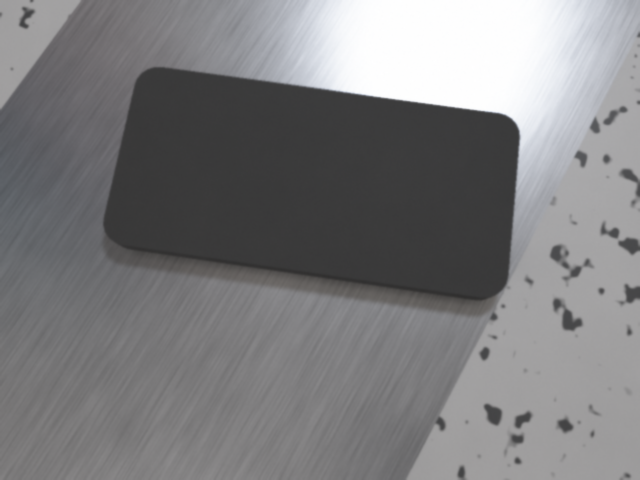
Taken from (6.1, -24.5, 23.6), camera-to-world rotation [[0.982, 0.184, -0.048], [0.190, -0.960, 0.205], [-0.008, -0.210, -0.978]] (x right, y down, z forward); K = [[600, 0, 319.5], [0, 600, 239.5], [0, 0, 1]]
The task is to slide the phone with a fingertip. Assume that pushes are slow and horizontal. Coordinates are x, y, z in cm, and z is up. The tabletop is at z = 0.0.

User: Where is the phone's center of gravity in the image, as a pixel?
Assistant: (314, 180)
